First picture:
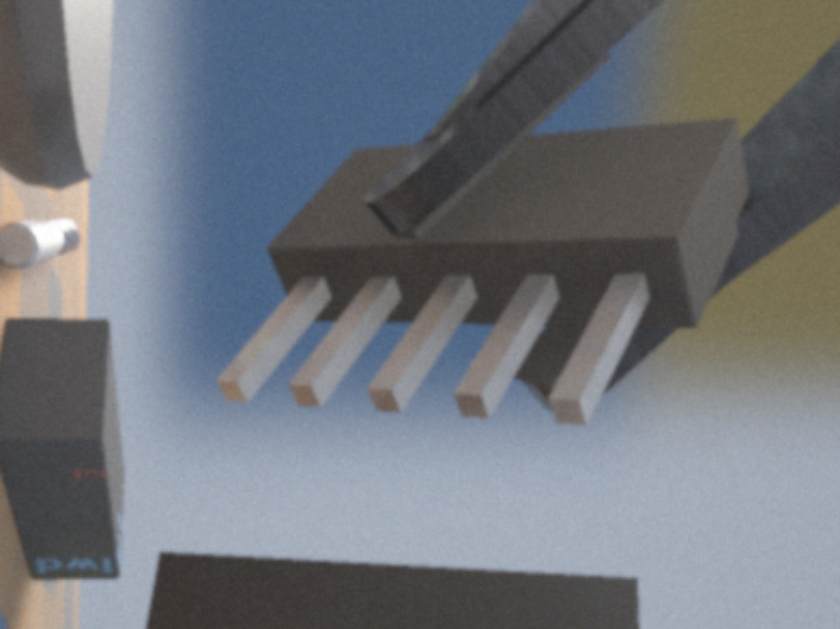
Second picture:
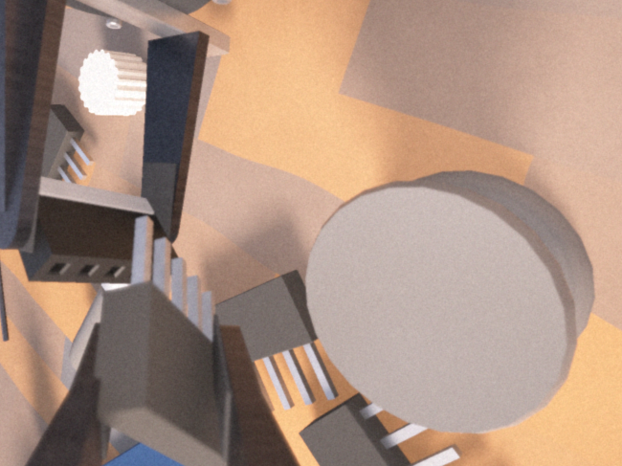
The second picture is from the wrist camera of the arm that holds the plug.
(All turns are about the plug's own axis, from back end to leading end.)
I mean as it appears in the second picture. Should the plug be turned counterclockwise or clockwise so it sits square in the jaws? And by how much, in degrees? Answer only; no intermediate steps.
26° clockwise
